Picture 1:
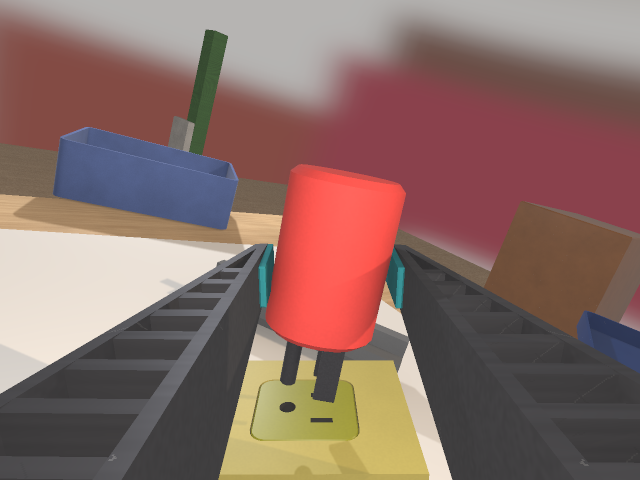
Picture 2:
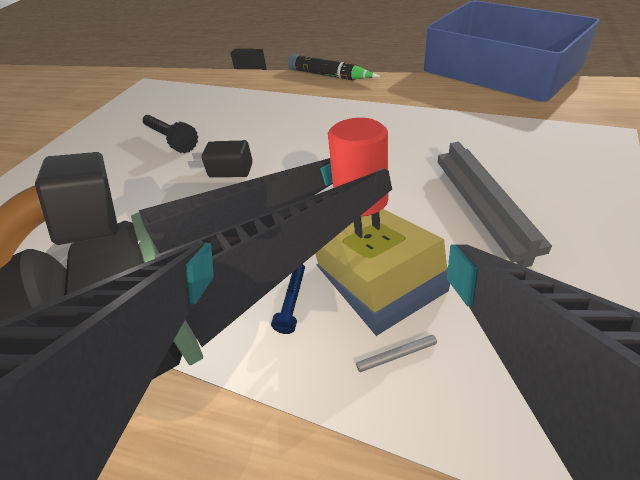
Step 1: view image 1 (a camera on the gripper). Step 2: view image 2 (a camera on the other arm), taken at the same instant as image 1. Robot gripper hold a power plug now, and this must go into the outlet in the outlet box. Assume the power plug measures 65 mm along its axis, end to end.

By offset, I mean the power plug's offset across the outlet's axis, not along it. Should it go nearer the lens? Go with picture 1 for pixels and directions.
No
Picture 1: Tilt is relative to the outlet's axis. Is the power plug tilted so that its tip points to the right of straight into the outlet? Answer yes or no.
no
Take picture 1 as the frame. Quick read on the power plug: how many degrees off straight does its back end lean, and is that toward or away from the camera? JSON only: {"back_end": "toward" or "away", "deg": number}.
{"back_end": "away", "deg": 2.4}
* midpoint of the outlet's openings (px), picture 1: (305, 407)
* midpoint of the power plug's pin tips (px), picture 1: (306, 385)
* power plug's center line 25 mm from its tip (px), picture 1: (321, 309)
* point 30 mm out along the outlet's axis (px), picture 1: (305, 322)
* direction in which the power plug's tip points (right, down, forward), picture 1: [-0.19, 0.96, 0.22]
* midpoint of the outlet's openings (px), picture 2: (373, 239)
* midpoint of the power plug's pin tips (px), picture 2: (362, 227)
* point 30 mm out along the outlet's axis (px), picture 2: (364, 197)
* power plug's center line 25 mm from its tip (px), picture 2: (360, 193)
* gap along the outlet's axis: 12.0 mm
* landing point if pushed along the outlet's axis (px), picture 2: (366, 243)
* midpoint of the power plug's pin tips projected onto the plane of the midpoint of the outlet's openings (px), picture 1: (306, 418)
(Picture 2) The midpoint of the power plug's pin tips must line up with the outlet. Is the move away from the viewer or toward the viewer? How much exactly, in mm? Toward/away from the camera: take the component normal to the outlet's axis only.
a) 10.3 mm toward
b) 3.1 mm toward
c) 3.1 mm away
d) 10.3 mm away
c
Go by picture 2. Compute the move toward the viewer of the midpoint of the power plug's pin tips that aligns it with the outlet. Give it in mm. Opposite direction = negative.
-3.1
